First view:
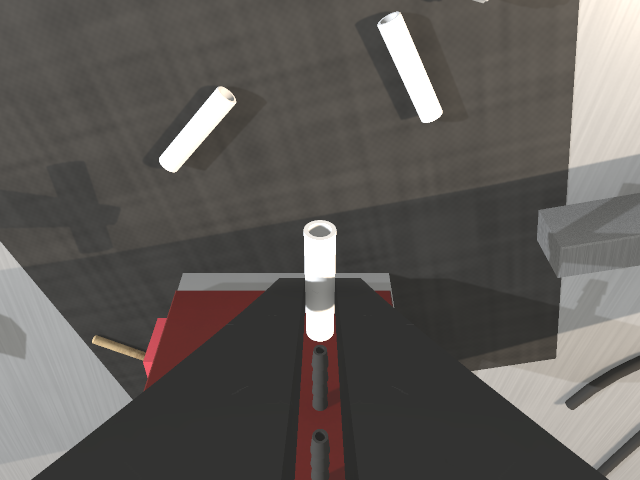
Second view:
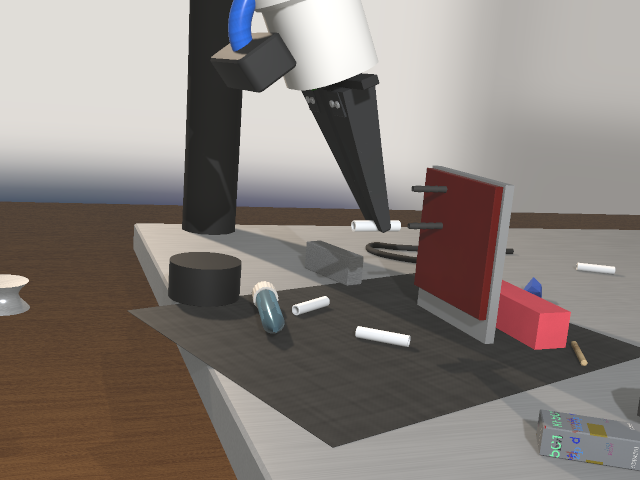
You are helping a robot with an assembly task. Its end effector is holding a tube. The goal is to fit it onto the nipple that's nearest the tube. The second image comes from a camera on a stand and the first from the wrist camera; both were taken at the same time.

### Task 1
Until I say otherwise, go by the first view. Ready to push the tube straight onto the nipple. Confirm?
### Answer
Yes. It's lined up and straight, so guide it straight on.
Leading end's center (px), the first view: (320, 331)
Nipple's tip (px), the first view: (320, 350)
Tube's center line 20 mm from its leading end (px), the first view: (319, 278)
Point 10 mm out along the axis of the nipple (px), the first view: (320, 326)
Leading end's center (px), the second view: (398, 225)
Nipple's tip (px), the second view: (408, 225)
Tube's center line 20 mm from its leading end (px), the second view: (373, 225)
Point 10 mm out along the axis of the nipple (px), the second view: (396, 226)
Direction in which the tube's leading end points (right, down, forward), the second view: [0.91, -0.01, 0.41]
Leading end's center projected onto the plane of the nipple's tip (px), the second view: (408, 225)
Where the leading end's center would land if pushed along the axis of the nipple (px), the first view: (320, 350)
